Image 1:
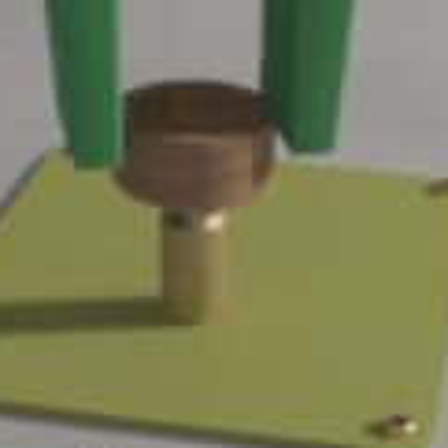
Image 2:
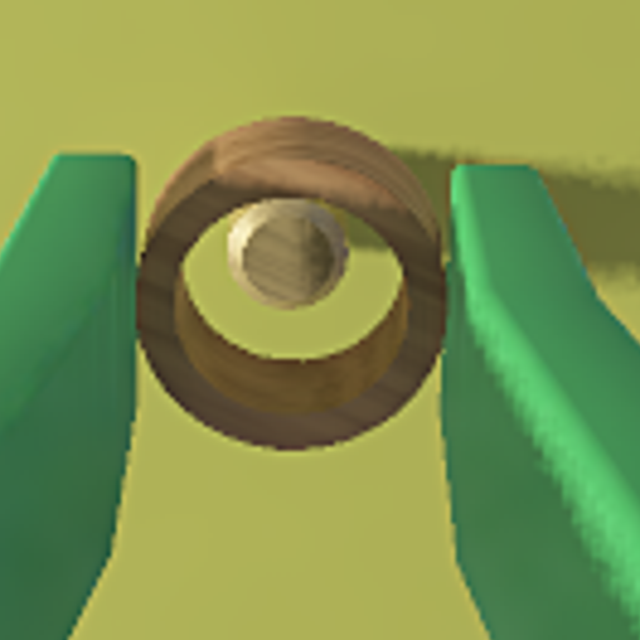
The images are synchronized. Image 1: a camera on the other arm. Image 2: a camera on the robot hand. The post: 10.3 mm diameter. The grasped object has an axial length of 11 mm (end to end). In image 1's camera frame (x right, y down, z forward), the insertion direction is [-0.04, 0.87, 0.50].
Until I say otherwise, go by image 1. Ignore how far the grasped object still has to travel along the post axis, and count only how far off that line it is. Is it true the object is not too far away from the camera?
Yes
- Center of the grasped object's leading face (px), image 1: [193, 176]
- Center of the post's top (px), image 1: [193, 209]
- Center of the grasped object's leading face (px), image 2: [293, 258]
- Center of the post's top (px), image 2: [287, 259]
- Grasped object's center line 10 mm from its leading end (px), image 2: [291, 304]
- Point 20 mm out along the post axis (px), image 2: [284, 353]
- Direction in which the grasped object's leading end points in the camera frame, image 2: [0.01, -0.38, 0.92]
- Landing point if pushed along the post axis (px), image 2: [294, 228]
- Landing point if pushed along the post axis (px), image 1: [193, 217]

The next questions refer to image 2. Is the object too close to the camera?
Yes.

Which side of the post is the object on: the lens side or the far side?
the lens side

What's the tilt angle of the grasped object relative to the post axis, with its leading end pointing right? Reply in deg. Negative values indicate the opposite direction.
0.2
